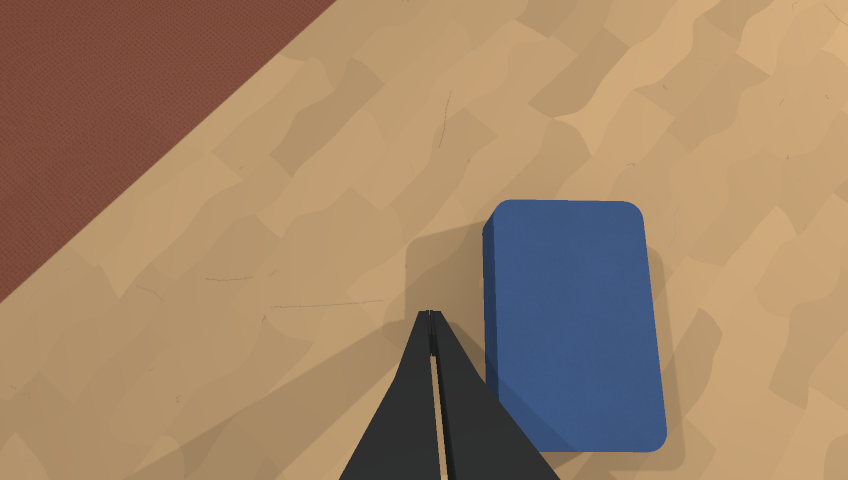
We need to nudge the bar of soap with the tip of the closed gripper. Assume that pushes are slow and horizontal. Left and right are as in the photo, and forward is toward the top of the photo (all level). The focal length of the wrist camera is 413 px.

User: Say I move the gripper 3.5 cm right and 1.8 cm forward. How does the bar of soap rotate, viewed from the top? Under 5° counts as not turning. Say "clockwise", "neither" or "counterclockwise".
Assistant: clockwise
